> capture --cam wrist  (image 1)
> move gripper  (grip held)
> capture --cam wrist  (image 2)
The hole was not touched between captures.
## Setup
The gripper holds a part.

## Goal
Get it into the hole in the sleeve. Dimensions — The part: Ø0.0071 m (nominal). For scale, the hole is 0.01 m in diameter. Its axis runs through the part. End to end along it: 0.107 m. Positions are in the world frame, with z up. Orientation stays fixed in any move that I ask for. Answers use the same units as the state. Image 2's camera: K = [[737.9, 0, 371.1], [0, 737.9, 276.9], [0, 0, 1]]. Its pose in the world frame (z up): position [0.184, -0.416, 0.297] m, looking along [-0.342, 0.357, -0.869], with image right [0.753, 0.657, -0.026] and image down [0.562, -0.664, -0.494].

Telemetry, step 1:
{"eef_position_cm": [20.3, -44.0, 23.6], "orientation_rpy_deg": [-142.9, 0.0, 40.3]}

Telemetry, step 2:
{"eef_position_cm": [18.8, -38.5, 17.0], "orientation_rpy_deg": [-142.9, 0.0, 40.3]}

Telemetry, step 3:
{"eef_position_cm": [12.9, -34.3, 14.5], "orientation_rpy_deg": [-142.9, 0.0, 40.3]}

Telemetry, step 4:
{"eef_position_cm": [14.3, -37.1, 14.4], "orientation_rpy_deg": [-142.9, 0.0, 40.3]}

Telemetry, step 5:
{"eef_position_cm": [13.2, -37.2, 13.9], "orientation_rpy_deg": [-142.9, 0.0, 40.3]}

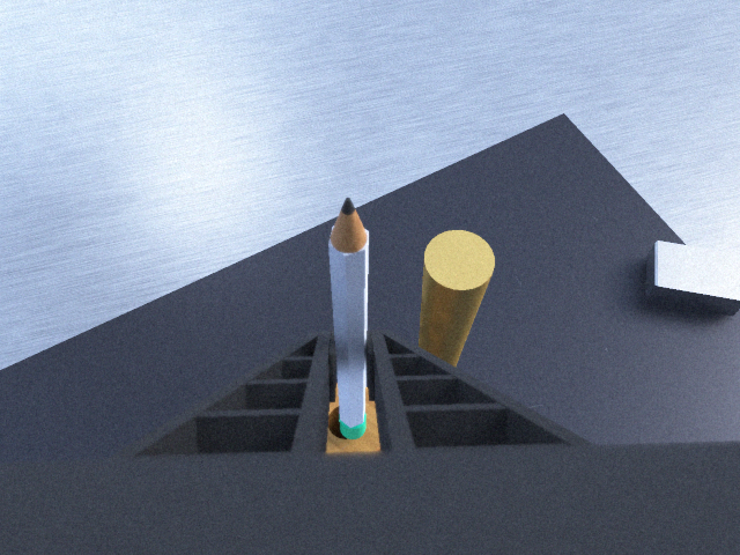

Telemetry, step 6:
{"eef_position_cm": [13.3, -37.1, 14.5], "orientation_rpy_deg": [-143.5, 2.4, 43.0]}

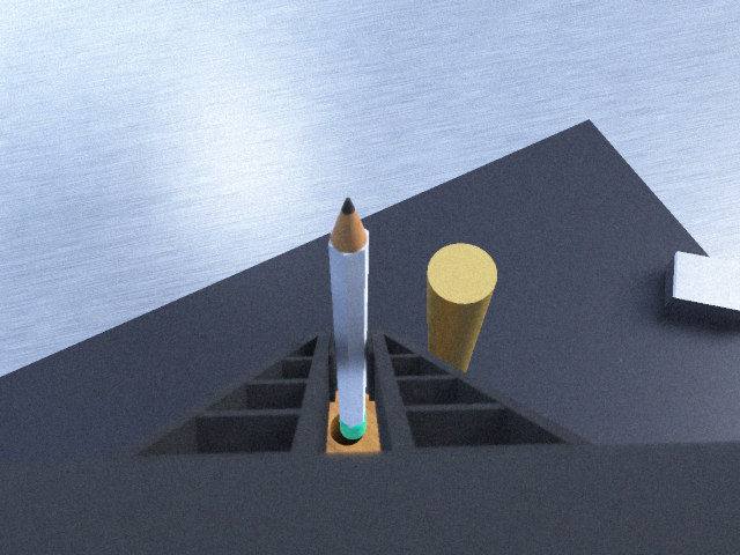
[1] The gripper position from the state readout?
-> [13.3, -37.1, 14.5]
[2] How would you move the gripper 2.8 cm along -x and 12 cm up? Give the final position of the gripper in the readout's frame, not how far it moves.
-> [10.5, -37.1, 26.5]
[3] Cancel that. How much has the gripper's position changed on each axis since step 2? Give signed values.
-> [-5.5, 1.4, -2.5]
